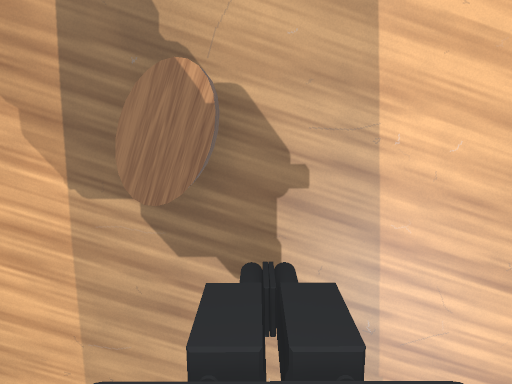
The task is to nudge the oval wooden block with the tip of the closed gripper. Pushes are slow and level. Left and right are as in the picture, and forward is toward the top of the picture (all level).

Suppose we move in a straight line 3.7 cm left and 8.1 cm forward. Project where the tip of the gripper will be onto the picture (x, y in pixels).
[181, 103]

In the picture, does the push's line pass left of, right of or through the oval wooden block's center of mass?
Right of it

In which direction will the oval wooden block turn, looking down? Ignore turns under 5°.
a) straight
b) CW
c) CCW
c

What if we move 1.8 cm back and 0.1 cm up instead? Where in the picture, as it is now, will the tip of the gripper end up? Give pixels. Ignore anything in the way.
[267, 318]

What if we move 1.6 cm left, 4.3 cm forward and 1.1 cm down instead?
[233, 187]
